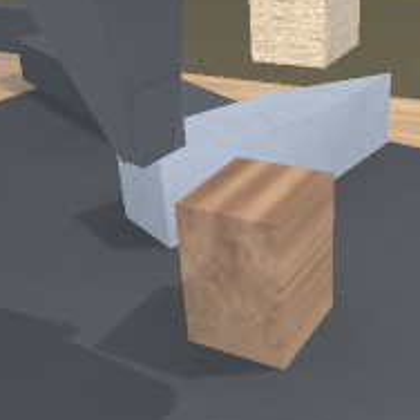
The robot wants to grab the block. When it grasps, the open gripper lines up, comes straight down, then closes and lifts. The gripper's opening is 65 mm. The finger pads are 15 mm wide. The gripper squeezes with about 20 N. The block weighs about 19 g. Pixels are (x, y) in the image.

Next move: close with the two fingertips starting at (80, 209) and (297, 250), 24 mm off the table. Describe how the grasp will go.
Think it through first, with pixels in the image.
Way in: a finger hits the block at (308, 181).
Answer: A finger hits the block on the way in.
